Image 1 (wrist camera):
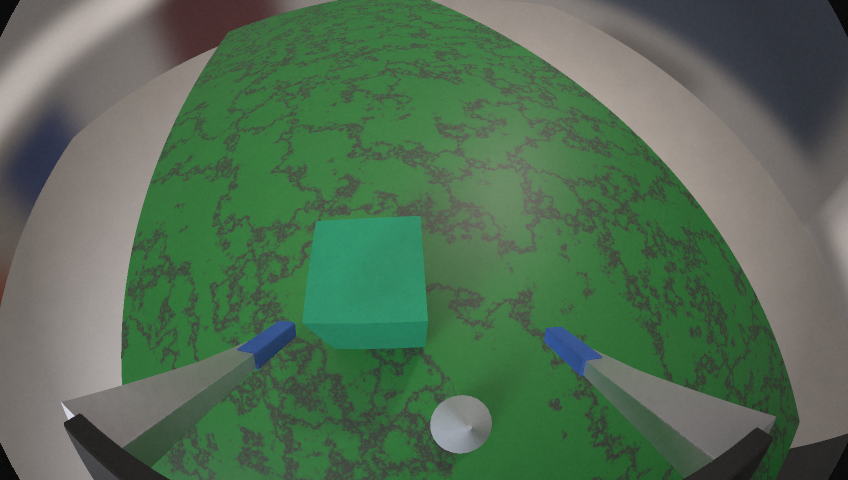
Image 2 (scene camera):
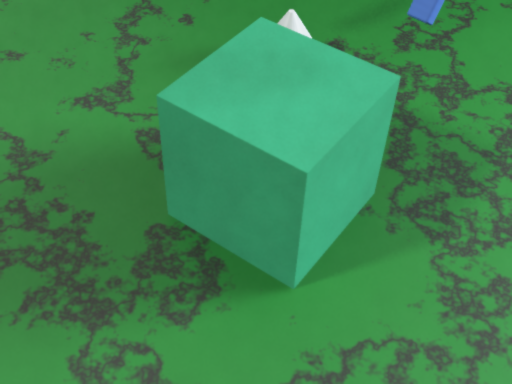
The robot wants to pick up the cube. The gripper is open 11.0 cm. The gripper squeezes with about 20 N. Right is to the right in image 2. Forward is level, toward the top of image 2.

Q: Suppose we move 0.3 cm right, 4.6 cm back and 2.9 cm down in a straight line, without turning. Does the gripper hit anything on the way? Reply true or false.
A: false
